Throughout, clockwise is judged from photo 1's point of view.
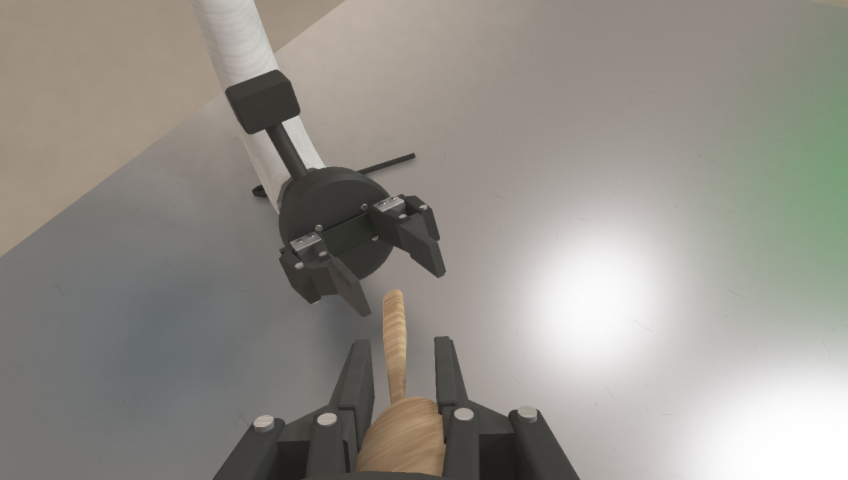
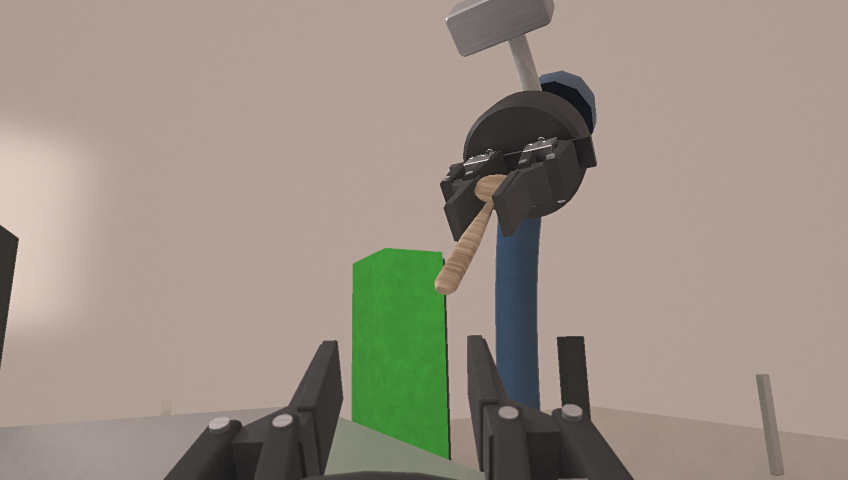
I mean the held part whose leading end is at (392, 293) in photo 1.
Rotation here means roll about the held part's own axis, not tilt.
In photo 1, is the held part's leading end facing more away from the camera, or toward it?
away
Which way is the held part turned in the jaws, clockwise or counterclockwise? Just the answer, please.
counterclockwise
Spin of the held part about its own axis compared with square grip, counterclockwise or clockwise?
counterclockwise
